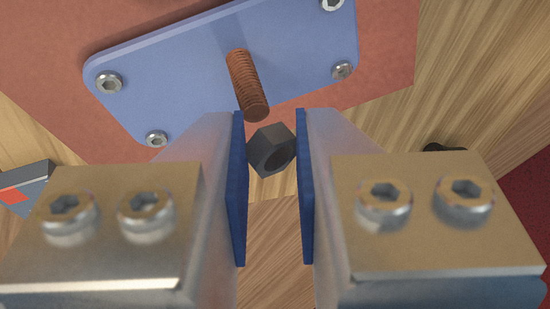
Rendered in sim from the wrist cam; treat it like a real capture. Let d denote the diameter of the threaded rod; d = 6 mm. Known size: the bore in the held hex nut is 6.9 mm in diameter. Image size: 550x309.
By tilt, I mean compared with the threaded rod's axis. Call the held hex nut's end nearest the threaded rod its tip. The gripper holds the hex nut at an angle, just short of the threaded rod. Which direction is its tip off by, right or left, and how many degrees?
Left, 20 degrees
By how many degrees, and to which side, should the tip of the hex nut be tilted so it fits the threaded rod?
20° to the right
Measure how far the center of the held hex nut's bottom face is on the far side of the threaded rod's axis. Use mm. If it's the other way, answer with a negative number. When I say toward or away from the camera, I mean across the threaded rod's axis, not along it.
1.6
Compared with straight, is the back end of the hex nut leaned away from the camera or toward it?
Away from the camera
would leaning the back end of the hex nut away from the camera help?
no
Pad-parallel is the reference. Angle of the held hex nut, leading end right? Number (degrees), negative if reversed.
-34
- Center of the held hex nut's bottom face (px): (263, 141)
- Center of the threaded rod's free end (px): (256, 113)
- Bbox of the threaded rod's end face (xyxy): [242, 104, 270, 123]
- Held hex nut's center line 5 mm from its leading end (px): (278, 158)
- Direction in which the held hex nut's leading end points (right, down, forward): [-0.58, -0.68, 0.46]
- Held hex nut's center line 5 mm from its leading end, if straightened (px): (270, 161)
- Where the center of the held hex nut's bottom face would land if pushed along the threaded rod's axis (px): (256, 119)
